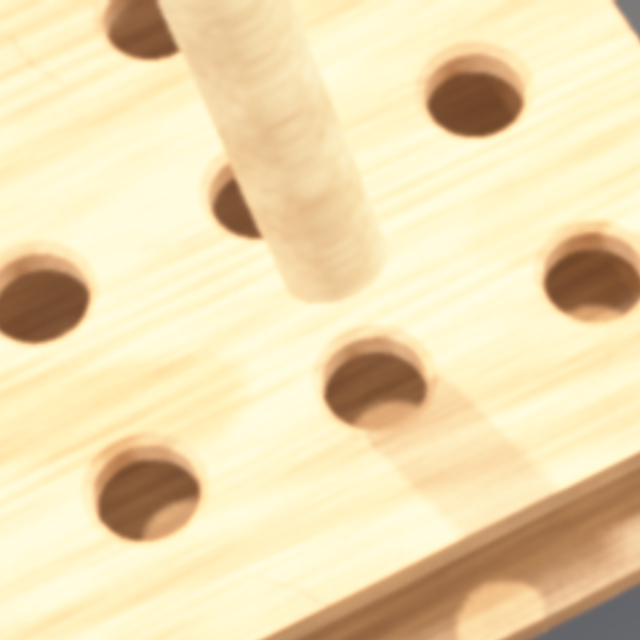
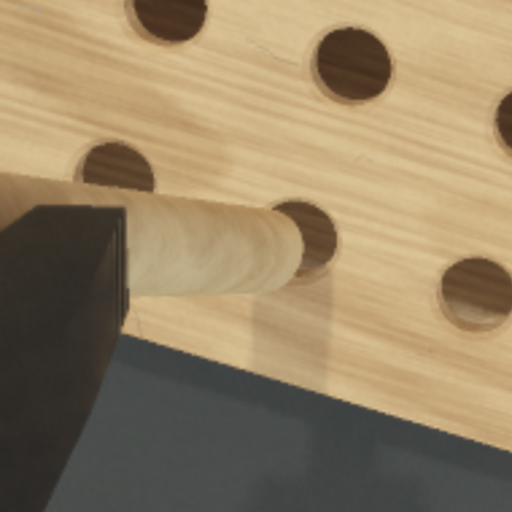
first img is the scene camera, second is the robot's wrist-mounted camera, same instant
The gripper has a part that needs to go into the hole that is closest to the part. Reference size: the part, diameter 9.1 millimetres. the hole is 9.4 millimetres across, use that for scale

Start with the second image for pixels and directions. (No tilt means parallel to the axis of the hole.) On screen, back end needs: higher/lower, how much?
Lower, 21°
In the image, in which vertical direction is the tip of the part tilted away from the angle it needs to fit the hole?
Down
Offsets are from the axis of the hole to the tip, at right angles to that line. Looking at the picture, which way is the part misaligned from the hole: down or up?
Up
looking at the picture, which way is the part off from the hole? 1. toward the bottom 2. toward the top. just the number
2
